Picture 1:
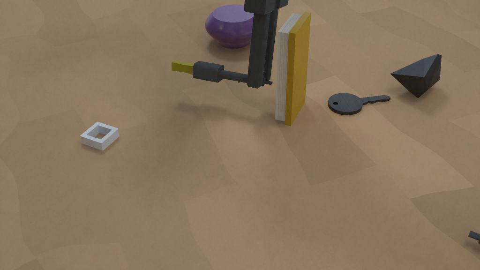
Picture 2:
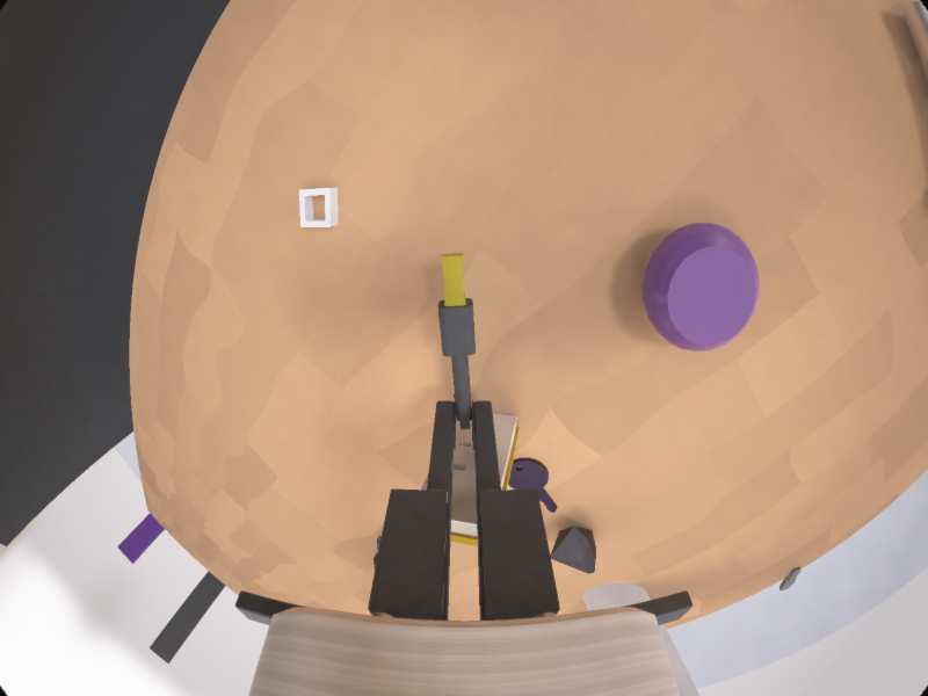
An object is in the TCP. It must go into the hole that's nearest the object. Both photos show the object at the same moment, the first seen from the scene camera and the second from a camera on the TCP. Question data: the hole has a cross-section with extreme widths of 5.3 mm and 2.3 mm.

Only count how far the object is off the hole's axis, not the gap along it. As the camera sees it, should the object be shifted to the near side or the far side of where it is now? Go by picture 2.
the near side
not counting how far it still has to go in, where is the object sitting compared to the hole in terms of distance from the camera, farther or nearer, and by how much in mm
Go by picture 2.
farther, 3.1 mm
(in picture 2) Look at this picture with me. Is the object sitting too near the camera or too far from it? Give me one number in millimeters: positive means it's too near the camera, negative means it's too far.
-3.1 mm
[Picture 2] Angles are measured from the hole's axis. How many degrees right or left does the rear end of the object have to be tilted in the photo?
2° right.
